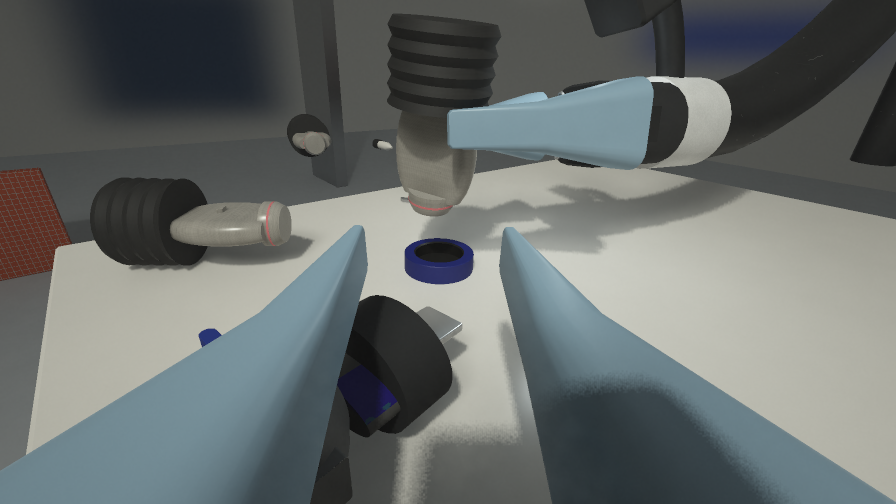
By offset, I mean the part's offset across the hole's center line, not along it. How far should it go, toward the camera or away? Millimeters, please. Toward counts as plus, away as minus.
-4 mm
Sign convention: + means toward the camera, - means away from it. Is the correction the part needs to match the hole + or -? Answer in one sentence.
The correction is -.
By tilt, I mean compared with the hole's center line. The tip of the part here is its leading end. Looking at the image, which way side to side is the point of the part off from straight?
Left
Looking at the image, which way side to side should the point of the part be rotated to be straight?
Right
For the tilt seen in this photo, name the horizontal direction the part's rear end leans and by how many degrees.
Right, 3°
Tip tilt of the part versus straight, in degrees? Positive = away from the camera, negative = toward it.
+8°
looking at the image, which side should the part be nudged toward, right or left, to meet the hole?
right
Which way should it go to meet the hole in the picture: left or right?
Right
